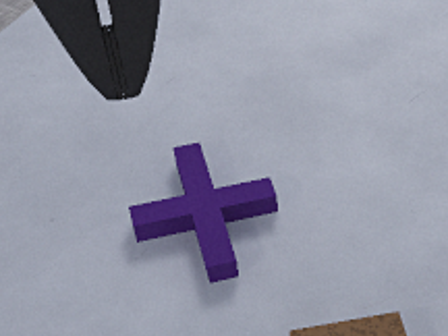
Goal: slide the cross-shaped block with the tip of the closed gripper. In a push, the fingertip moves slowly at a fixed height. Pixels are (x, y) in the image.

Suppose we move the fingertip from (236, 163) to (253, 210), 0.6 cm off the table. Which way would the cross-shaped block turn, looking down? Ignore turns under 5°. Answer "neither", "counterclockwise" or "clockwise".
clockwise
